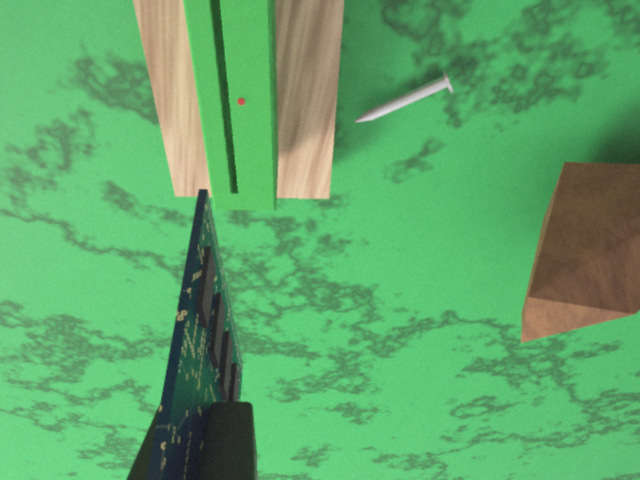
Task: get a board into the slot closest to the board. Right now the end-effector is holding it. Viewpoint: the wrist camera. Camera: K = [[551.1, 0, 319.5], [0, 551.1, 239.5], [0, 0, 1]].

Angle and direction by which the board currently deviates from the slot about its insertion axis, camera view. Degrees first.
2° counterclockwise

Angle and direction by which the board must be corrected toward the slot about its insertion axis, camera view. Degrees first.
2° clockwise

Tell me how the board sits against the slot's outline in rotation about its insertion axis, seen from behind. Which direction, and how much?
Counterclockwise, 2 degrees

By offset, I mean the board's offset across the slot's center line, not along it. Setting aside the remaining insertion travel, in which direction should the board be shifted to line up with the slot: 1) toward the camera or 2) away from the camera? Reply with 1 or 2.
1

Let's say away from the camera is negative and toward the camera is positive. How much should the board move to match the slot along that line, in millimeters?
+18.8 mm

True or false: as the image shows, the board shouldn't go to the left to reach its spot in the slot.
False

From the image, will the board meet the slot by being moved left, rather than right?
Yes

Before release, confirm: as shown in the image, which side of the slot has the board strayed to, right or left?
Right
